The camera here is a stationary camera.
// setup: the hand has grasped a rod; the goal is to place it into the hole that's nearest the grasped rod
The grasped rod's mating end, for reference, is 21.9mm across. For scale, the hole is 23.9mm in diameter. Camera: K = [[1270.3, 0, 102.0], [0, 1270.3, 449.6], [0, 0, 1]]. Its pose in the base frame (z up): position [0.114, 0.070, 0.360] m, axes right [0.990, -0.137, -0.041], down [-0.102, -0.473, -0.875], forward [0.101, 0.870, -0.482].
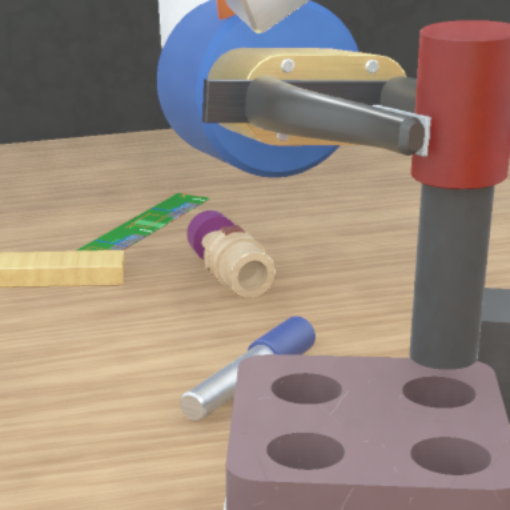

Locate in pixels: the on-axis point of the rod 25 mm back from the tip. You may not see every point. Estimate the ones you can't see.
(449, 284)
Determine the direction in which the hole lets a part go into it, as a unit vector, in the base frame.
[0.00, 0.00, -1.00]
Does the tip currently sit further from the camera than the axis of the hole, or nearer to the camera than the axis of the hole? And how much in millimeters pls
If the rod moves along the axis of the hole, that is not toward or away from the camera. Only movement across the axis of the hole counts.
Further, 3.8 mm
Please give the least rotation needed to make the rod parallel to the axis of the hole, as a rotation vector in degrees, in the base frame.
[0, 1, 0]
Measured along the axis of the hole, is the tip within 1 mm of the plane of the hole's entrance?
No
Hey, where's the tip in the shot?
(443, 355)
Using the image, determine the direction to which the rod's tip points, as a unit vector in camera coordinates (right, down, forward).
[0.05, 0.88, 0.48]
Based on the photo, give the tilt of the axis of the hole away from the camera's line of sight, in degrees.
64°
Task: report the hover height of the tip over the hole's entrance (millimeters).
11.6 mm
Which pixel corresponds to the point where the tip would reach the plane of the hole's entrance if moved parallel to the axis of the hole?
(440, 387)
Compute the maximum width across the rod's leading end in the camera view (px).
69 px
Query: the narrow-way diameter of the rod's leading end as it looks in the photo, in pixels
27 px
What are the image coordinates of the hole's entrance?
(438, 392)
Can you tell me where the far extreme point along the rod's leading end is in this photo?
(444, 342)
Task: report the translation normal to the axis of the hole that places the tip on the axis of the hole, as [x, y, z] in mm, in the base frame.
[-1.8, -3.3, 0.0]
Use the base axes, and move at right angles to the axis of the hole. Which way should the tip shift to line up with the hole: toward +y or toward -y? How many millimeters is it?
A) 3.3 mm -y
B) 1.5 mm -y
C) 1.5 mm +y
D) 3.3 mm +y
A
